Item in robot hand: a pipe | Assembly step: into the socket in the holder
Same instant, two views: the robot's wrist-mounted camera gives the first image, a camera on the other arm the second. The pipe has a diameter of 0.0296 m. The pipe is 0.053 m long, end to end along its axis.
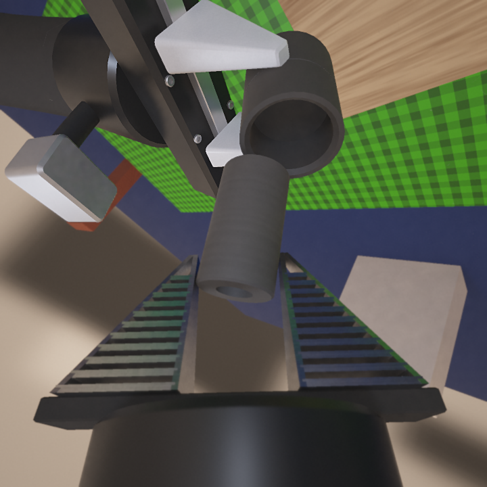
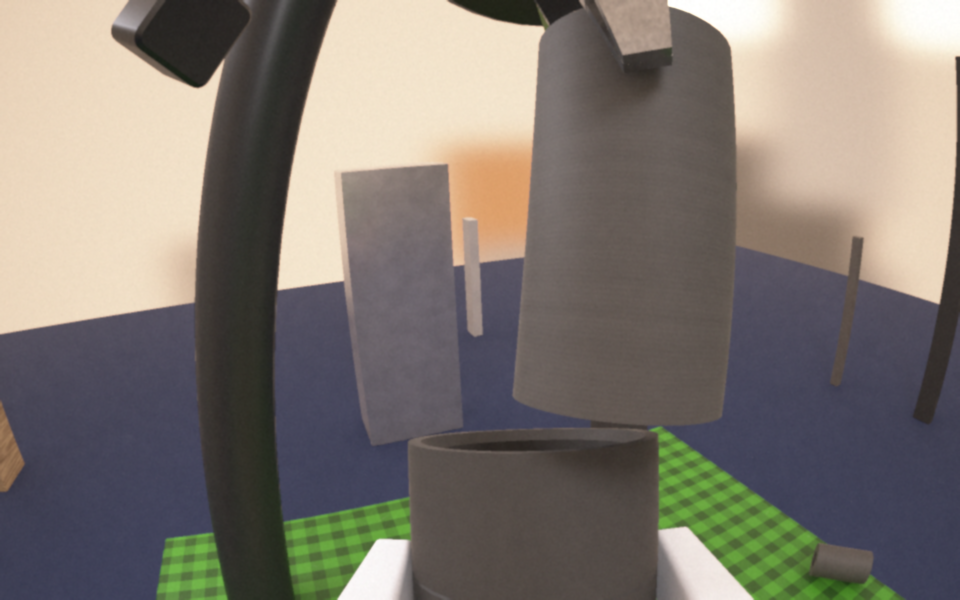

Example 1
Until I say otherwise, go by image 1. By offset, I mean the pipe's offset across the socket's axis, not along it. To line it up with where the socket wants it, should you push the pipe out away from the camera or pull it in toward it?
Pull in

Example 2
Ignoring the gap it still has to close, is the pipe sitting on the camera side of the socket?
No

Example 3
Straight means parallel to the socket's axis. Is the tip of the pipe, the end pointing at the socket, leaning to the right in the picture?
Yes

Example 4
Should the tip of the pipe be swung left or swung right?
It should be swung left.

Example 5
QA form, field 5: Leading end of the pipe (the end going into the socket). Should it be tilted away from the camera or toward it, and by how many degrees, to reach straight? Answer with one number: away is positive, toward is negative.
8°

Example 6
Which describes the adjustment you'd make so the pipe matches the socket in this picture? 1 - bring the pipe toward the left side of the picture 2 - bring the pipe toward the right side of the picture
2

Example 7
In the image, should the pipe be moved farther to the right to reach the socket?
Yes
